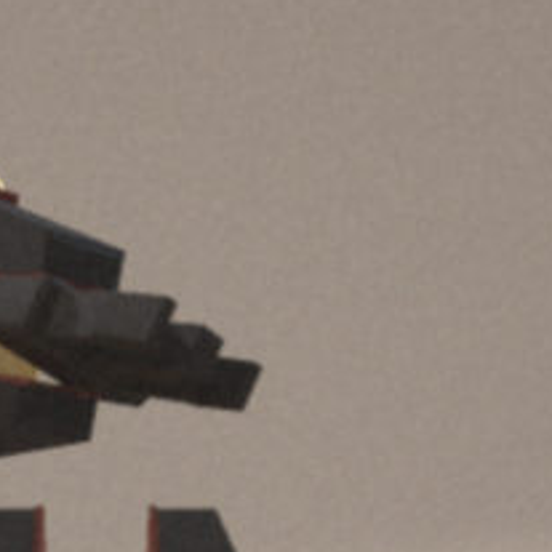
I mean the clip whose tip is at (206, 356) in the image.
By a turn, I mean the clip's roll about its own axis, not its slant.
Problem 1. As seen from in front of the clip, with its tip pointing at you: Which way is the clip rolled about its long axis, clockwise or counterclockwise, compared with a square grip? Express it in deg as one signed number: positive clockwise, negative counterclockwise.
17

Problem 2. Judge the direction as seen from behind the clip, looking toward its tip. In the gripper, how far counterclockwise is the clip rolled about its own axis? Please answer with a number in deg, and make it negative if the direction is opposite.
17

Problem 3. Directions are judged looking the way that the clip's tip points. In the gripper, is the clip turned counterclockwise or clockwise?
Counterclockwise
